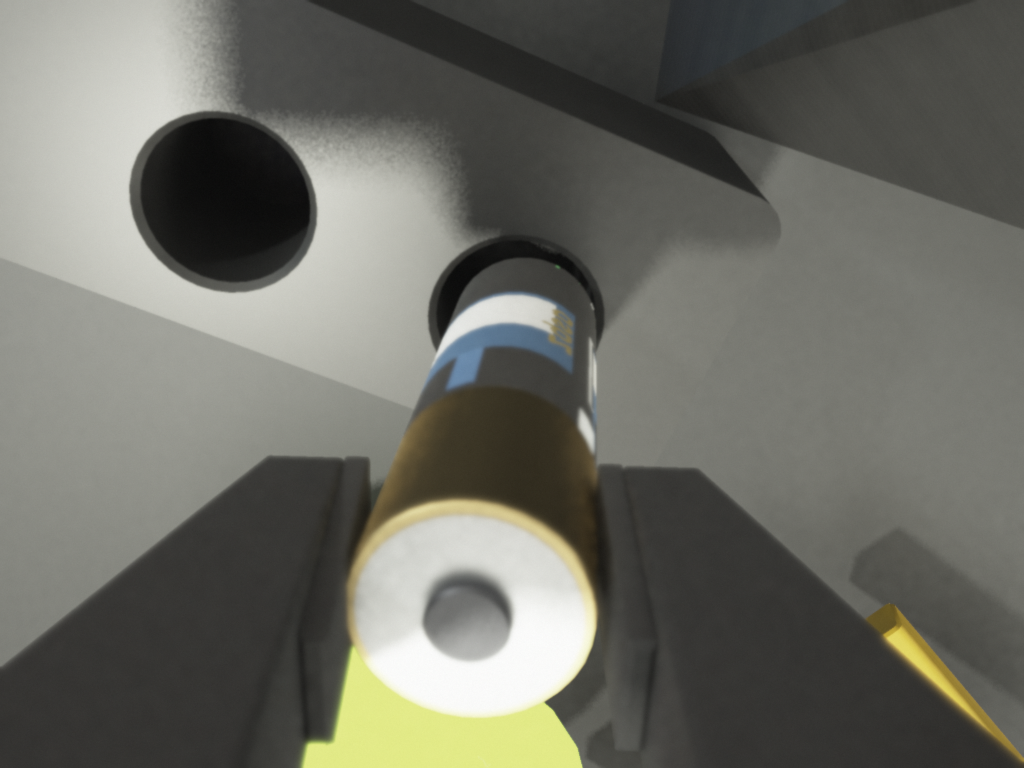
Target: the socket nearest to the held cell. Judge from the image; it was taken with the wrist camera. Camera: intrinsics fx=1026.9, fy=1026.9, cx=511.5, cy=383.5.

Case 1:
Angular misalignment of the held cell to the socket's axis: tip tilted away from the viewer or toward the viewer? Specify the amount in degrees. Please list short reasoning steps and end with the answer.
Tip at [525, 325]
50 mm back along its center line: [488, 514]
If it were straight, that would be at [536, 551]
The difference has a component of 37.3 px toward the viewer
At about 9.78 px/mm, that's 37.3 / 9.78 = 3.8 mm
Its tail end leans asin(3.8 / 50) = 4° that way, so its tip points away from the viewer
Answer: 4 deg away

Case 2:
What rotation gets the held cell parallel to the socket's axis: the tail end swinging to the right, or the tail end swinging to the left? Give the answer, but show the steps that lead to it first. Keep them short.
Tip at [525, 325]
50 mm back along its center line: [488, 514]
If it were straight, that would be at [536, 551]
The difference has a component of 46.1 px to the left
At about 11.72 px/mm, that's 46.1 / 11.72 = 3.9 mm
Its tail end leans asin(3.9 / 50) = 4° that way, so its tip points to the right
Answer: right

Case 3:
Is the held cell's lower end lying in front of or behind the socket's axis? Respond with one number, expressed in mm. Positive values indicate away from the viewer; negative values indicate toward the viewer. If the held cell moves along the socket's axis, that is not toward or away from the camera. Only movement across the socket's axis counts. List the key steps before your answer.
Tip at [525, 325], socket at [516, 319]
Gap along the axis ≈ 1.1 mm
Pushed straight in, it lands at [524, 322]
Its miss has a component of 2.9 px away from the viewer
Scale that way ≈ 7.09 px/mm
Offset = 2.9 / 7.09 = 0.4 mm
Answer: 0.4
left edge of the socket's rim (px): [436, 323]
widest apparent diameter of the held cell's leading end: 141 px
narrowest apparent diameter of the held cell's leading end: 132 px
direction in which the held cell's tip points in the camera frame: [0.07, -0.37, 0.93]
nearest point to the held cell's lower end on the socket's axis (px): [516, 323]
